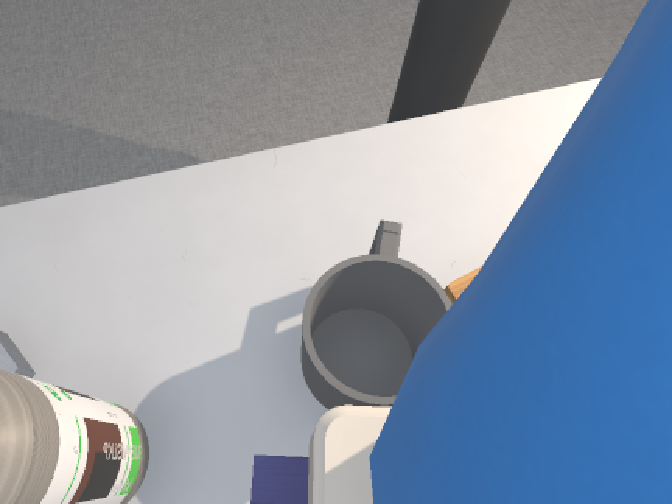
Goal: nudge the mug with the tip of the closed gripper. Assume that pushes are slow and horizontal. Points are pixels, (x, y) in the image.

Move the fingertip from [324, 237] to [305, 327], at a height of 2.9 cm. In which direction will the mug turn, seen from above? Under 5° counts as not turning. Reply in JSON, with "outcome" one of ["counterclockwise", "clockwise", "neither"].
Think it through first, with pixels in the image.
In the image, it goes mostly down.
The center of mass is at [367, 336].
The push's line passes left of the center of mass.
Pushing down, left of the center of mass, turns it counterclockwise.
Answer: {"outcome": "counterclockwise"}
